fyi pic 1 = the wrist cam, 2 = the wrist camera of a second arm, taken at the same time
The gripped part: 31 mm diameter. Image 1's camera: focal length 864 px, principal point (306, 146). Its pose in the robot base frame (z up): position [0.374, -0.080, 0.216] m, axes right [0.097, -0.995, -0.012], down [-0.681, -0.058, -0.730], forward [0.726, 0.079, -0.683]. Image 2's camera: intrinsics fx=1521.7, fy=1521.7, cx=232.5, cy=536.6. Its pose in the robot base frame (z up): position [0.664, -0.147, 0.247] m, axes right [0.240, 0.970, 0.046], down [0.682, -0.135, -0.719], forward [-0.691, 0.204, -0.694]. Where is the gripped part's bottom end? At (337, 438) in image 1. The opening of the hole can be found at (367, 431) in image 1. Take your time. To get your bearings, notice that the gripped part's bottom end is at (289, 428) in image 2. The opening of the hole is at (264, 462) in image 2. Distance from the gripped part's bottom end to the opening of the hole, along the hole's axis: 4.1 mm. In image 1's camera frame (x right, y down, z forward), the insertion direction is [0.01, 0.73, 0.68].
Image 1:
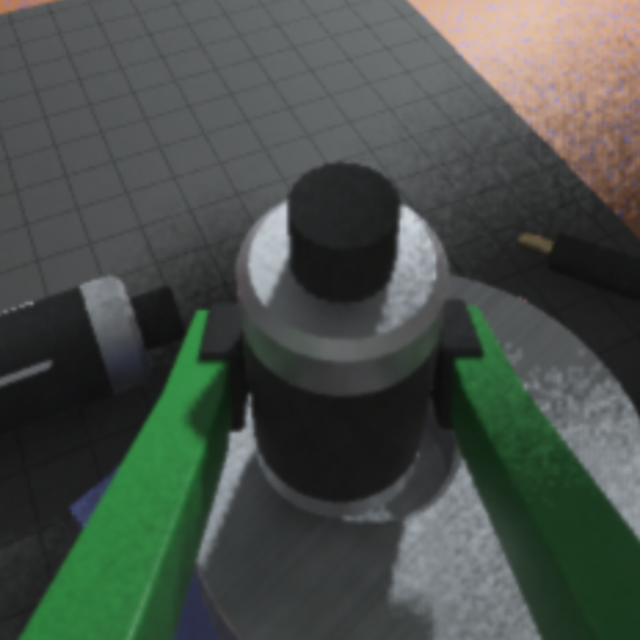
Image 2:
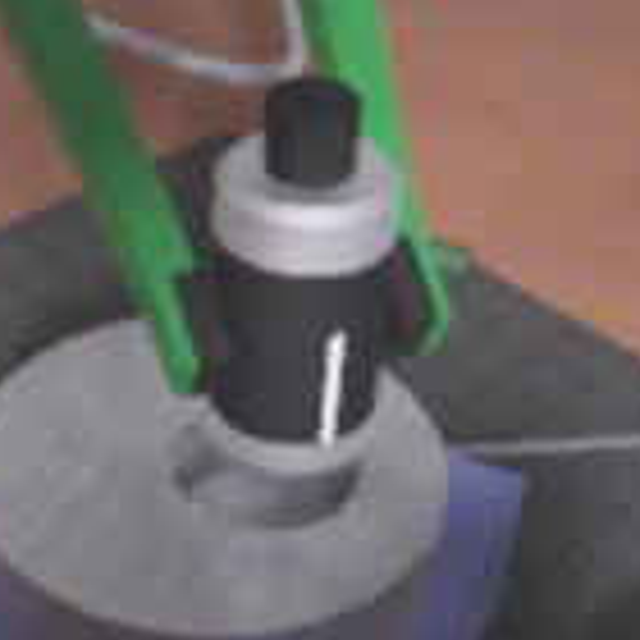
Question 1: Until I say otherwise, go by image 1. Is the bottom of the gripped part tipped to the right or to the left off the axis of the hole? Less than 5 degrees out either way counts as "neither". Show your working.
Bottom at (337, 438)
50 mm back along its center line: (341, 277)
If it were straight, that would be at (341, 269)
The difference has a component of 0.9 px to the right
At about 6.75 px/mm, that's 0.9 / 6.75 = 0.1 mm
Its top leans asin(0.1 / 50) = 0° that way
=> neither
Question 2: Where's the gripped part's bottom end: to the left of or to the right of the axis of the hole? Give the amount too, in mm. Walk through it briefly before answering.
Bottom at (337, 438), hole at (367, 431)
Gap along the axis ≈ 4.1 mm
Pushed straight in, it lands at (337, 449)
Its miss has a component of 29.3 px to the left
Scale that way ≈ 5.19 px/mm
Offset = 29.3 / 5.19 = 5.6 mm
=> 5.6 mm left
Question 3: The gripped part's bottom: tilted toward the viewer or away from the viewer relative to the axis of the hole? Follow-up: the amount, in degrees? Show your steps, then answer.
If it were straight, the gripped part would be seen about 28° from end-on
It's seen about 27° from end-on
Its top leans 28 - 27 = 1° toward the viewer, so its bottom points away from the viewer
=> 1 degree away
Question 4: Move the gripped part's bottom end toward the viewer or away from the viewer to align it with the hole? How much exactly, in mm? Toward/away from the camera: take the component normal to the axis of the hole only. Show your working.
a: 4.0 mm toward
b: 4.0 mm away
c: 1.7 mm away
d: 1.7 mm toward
Image 1: bottom at (337, 438), hole at (367, 431)
Image 2: bottom at (289, 428), hole at (264, 462)
Let g be the gap along the axis, d the offset away from image 1's camera, and s the offset to the right in image 1
s ≈ -5.6 mm
In image 1 it looks -1.7 mm out along the axis: 0.48 g + 0.88 d + 0.03 s = -1.7
In image 2 it looks 6.7 mm out along the axis: 0.75 g - 0.62 d - 0.21 s = 6.7
Solving: g = 4.1 mm, d = -4.0 mm
=> b
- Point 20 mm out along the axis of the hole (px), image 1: (371, 374)
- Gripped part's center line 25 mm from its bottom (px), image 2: (297, 316)
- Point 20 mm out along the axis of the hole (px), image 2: (271, 377)
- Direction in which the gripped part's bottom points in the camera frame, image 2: [-0.04, 0.74, 0.67]
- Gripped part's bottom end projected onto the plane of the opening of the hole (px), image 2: (287, 445)
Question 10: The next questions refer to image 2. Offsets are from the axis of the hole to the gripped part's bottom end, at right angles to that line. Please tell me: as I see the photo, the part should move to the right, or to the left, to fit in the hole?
To the left
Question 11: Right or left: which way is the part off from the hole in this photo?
It's off to the right.
